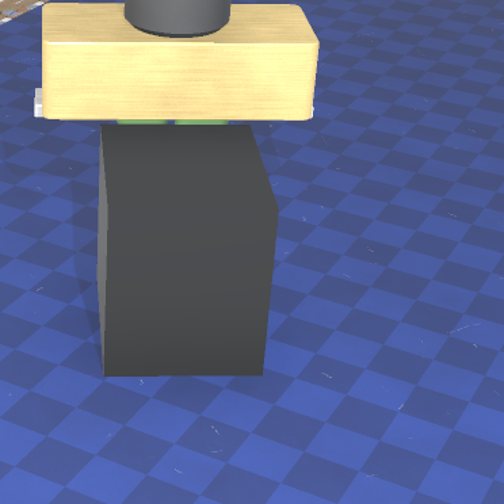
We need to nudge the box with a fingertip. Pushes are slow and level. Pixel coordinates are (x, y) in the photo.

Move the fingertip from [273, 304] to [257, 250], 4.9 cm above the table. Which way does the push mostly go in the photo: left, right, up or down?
up

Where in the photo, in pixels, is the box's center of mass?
[179, 246]

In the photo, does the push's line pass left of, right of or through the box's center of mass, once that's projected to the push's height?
Right of it

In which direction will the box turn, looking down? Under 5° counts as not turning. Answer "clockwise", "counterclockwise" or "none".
counterclockwise
